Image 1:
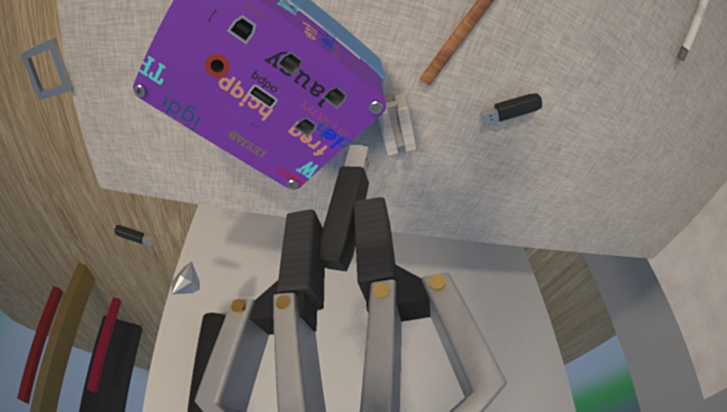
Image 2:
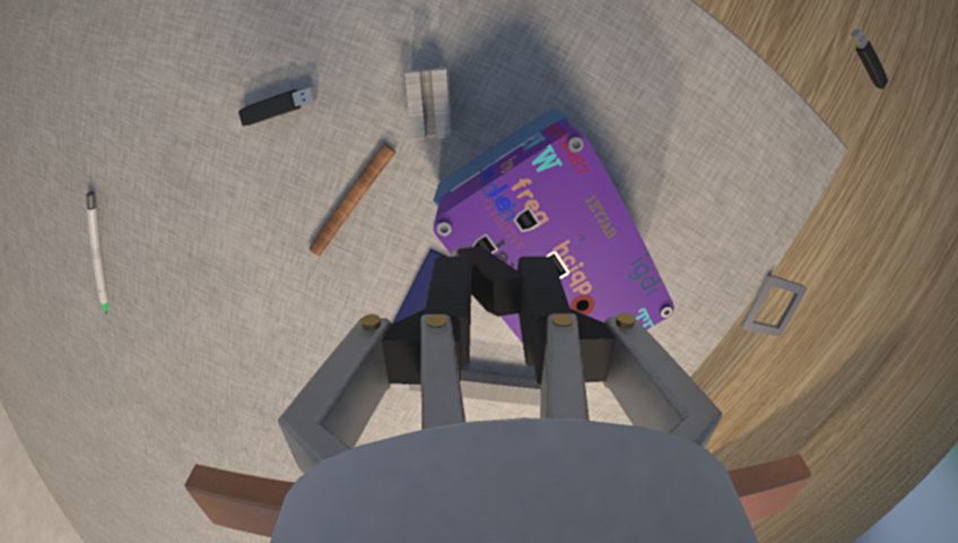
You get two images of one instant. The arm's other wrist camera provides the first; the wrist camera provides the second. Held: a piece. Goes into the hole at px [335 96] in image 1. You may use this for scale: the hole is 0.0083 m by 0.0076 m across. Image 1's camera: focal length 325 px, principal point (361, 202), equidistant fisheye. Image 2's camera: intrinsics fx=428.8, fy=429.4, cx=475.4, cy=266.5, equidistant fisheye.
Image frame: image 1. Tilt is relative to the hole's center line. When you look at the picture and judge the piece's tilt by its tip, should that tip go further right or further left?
The tip should go further left.
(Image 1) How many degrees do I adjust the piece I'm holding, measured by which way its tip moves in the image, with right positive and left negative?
-14°
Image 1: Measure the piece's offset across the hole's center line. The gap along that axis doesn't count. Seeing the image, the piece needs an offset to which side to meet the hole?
The left
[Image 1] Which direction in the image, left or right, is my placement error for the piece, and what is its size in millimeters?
Right, 10.6 mm
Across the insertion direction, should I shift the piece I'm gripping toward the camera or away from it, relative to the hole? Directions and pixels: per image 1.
I should shift it toward the camera.
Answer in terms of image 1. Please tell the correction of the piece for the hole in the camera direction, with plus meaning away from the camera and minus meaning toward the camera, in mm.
-8.8 mm
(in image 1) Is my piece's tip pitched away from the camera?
No.
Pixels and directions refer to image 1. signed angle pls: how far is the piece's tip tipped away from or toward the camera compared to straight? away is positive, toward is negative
-16°
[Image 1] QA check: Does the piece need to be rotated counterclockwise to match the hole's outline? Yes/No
Yes
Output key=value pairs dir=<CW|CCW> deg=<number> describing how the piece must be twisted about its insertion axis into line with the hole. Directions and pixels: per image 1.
dir=CCW deg=34
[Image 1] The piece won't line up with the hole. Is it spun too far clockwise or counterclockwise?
It's spun 34° too far clockwise.
